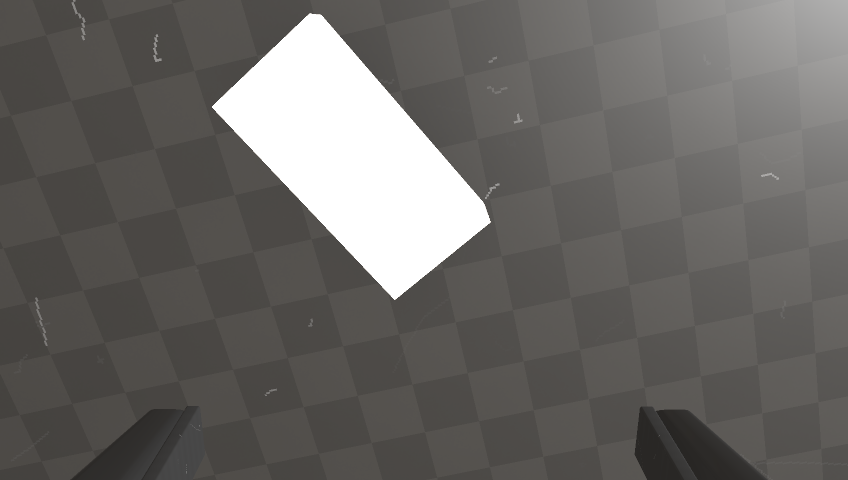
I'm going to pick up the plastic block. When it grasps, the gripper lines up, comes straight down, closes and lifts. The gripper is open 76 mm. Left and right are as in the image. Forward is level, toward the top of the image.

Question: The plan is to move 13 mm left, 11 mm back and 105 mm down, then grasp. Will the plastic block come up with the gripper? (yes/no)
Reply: no
